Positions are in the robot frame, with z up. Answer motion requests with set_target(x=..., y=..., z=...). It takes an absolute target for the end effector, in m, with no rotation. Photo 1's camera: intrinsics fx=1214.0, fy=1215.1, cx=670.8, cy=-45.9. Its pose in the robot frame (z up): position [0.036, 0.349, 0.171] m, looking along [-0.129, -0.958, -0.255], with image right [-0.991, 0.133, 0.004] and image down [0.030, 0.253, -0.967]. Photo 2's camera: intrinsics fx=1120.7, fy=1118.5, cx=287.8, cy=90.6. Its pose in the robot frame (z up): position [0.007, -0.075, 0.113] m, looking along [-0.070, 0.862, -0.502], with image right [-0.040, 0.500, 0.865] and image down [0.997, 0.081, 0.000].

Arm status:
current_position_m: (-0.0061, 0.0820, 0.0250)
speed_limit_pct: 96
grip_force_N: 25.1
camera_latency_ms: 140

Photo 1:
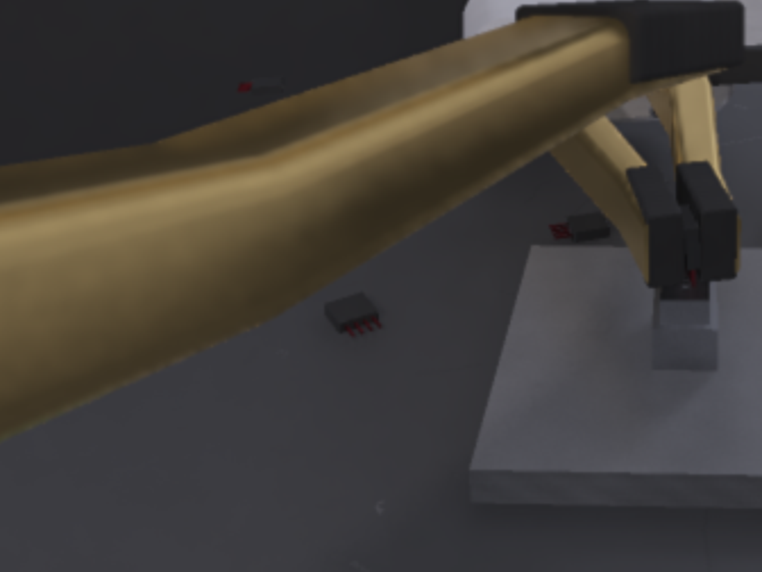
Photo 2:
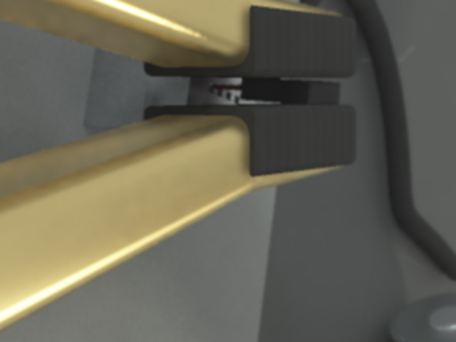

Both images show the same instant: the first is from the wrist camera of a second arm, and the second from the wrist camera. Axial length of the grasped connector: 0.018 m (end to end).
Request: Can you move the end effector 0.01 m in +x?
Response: set_target(x=0.0039, y=0.0820, z=0.0250)
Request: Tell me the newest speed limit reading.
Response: 96%
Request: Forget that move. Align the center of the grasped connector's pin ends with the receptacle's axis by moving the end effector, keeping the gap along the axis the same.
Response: set_target(x=-0.0049, y=0.0821, z=0.0250)
